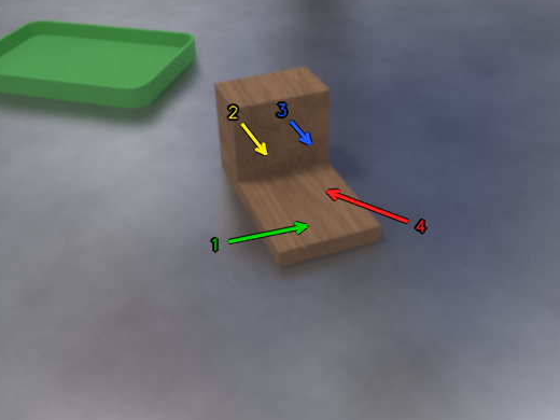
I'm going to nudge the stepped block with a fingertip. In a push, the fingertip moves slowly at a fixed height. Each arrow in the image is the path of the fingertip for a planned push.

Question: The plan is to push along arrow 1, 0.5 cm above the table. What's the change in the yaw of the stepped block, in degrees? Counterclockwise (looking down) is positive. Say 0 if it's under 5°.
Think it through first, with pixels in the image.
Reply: The push goes from (229, 241) to (305, 226).
In the image, it goes mostly right.
The center of mass is at (280, 149). Projected to the push's height, it's at (280, 174).
The push's line passes below the center of mass.
Pushing right, below the center of mass, turns it counterclockwise.
Answer: 28
